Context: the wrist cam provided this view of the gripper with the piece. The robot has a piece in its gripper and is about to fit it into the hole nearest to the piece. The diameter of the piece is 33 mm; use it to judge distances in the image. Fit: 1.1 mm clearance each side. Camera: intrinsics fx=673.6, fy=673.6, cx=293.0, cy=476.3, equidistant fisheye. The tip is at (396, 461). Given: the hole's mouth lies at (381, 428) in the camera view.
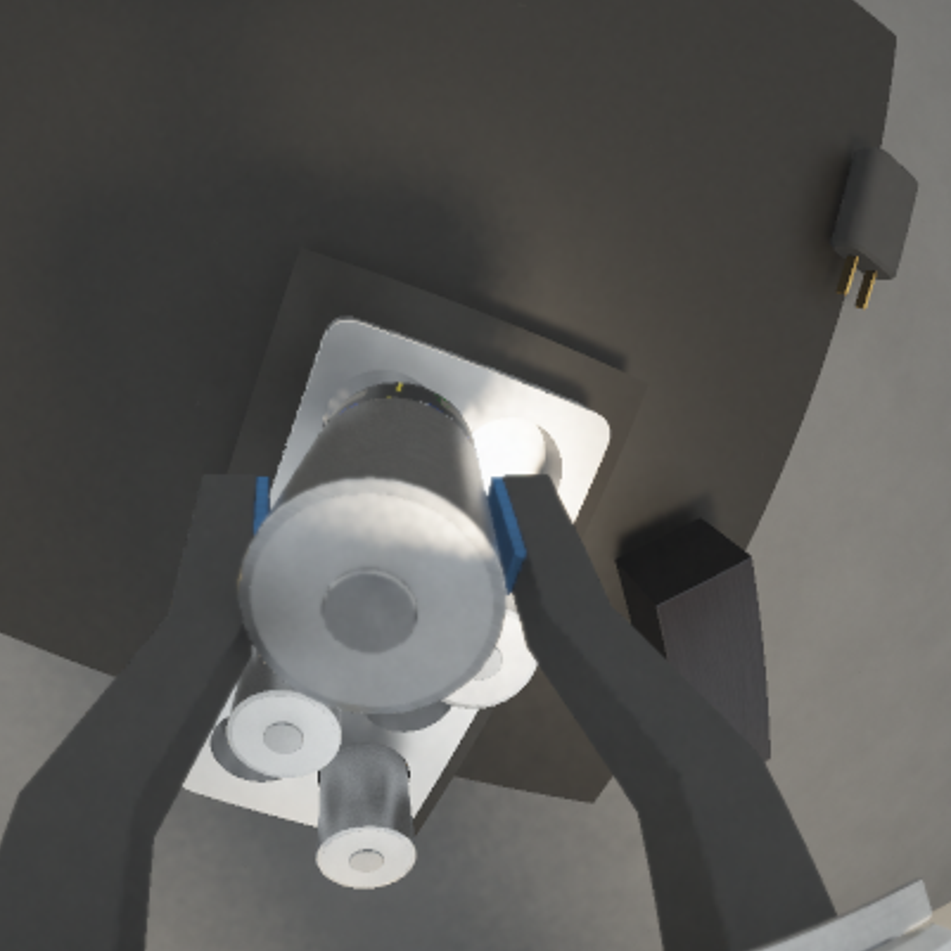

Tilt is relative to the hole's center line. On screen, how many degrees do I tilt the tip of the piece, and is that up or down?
2°, down
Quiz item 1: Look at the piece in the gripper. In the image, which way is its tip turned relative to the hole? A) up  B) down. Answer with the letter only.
A
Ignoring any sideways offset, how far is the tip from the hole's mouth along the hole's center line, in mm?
Hard to tell when looking along the axis: roughly 55 to 76 mm. A look from the side would help.
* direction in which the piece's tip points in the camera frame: [0.19, -0.31, 0.93]
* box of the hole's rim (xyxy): [323, 369, 440, 484]
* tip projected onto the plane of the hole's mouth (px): (378, 405)
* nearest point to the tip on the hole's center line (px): (401, 494)
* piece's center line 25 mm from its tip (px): (389, 504)
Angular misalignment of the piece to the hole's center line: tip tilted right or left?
right
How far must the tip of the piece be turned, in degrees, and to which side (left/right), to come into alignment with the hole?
8 degrees, left
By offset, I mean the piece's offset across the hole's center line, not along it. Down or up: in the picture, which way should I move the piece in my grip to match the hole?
down
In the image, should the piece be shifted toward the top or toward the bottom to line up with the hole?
Toward the bottom
